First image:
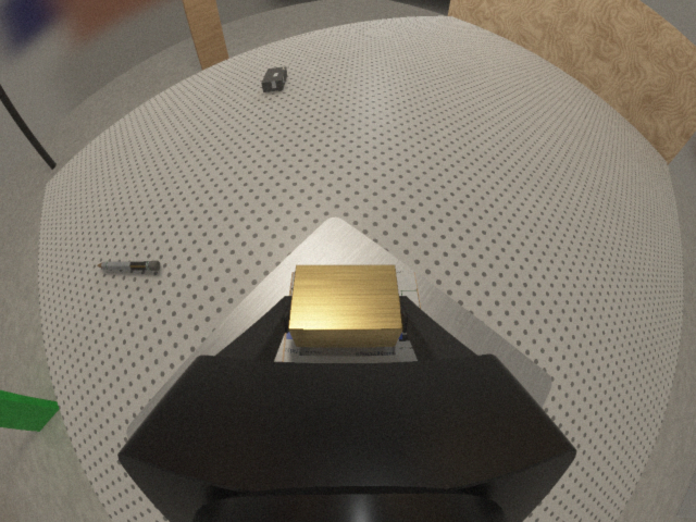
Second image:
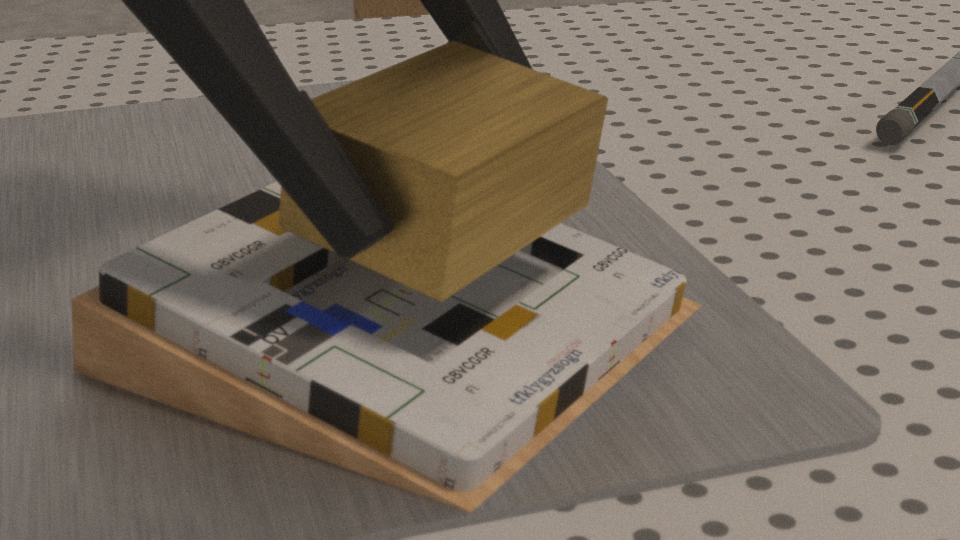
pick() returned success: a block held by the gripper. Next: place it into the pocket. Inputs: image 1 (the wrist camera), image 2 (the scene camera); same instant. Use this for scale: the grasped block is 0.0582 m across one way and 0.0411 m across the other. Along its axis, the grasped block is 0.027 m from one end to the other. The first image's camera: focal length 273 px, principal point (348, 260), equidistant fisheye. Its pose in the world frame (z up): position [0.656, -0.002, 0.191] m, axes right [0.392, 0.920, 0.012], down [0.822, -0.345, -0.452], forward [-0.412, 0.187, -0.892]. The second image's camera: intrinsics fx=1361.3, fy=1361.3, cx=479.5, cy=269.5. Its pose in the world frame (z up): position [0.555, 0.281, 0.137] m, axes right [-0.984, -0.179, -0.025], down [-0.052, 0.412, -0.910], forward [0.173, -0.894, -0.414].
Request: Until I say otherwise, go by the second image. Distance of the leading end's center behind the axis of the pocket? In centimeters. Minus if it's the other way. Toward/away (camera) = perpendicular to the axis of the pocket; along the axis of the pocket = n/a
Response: 0.10
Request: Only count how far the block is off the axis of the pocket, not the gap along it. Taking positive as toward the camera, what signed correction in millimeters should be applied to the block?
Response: +1.0 mm
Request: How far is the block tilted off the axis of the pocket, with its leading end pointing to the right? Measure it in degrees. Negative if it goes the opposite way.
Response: 0
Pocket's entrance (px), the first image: (347, 324)
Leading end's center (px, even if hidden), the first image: (345, 316)
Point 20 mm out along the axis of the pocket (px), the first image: (347, 311)
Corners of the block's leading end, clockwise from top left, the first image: (302, 289), (388, 289), (393, 346), (297, 346)
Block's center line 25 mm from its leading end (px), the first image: (345, 296)
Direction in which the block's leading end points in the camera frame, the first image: [-0.01, 0.61, 0.79]
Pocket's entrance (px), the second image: (430, 267)
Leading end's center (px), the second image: (440, 217)
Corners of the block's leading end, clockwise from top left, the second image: (282, 228), (439, 148), (584, 207), (440, 302)
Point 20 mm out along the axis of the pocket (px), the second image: (440, 186)
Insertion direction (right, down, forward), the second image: [-0.12, 0.86, 0.50]
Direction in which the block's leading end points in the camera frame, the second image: [-0.13, 0.86, 0.50]
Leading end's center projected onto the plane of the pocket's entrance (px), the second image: (433, 265)
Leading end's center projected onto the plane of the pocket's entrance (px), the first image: (345, 324)
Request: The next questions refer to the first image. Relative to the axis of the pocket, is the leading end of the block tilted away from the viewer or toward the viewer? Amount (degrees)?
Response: 0°
